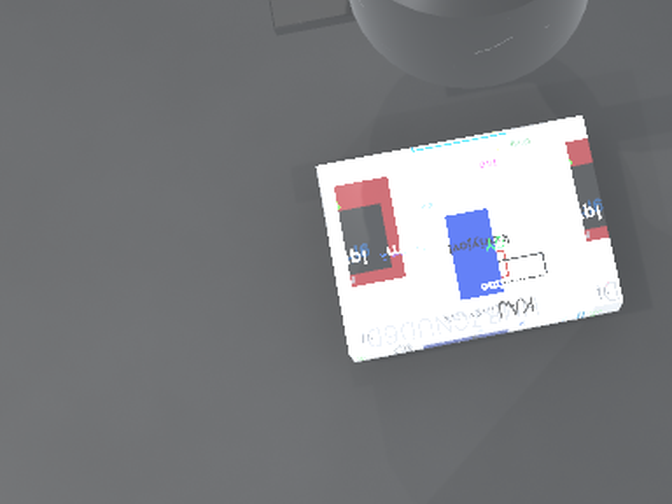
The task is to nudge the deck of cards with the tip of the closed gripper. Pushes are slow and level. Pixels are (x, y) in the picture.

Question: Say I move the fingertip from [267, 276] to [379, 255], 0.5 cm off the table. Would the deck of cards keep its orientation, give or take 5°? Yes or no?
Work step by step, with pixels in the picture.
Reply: In the picture, it goes mostly right.
The center of mass is at [468, 239].
The push's line passes through the center of mass.
Pushing right, through the center of mass, slides it with almost no turn.
Answer: Yes
